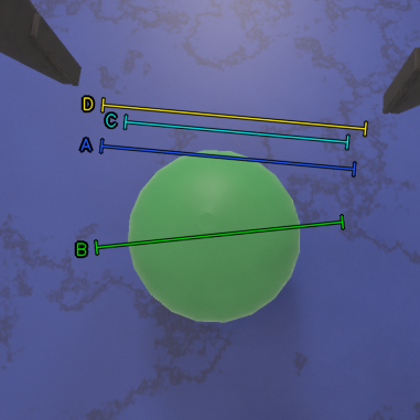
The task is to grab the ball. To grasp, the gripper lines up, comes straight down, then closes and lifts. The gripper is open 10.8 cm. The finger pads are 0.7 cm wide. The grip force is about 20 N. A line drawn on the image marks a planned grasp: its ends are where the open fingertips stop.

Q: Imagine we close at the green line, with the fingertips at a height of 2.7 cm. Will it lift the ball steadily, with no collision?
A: Yes
